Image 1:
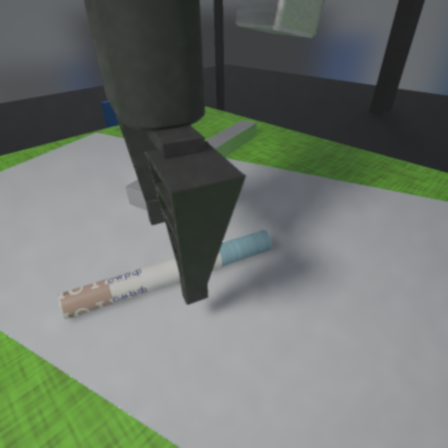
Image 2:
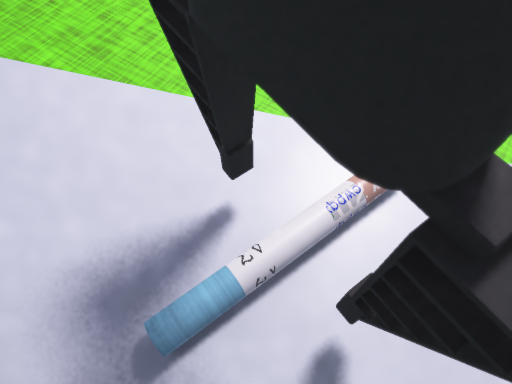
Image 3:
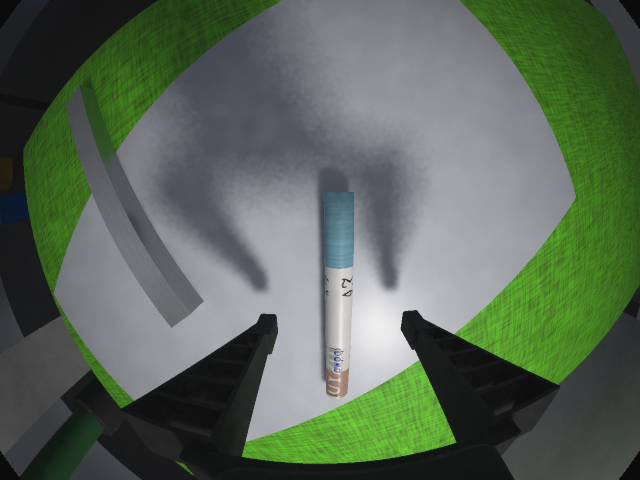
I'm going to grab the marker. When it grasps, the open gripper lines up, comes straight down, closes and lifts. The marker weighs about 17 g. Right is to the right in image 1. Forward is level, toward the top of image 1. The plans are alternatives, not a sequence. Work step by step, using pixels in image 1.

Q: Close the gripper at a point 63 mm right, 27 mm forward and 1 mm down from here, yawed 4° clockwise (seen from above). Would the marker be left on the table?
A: Open fingertips: [247, 203] and [293, 258]
Their height above the table: 22 mm
Way in: clear.
Between the pads: nothing. They close 5 mm short of it.
Answer: Yes

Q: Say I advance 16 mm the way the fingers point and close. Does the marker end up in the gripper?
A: Open fingertips: [163, 241] and [194, 308]
Their height above the table: 7 mm
Way in: clear.
The fingers overlap it by 9 mm from their tips.
Width at the pads: 15 mm
Once gripped, the pads press on it head-on.
Weight: about 17 g
Center of mass: [176, 269], 0 mm horizontally from the middle of where it's gripped
The pads can hold that.
Answer: Yes

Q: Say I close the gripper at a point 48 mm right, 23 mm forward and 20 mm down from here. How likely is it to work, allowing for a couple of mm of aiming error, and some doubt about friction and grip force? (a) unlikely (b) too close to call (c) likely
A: Open fingertips: [227, 226] and [271, 283]
Their height above the table: 3 mm
Way in: clear.
The fingers overlap it by 14 mm from their tips.
Width at the pads: 15 mm
Once gripped, the pads press on it head-on.
Weight: about 17 g
Center of mass: [176, 269], 54 mm horizontally from the middle of where it's gripped
The pads can hold that.
Answer: c
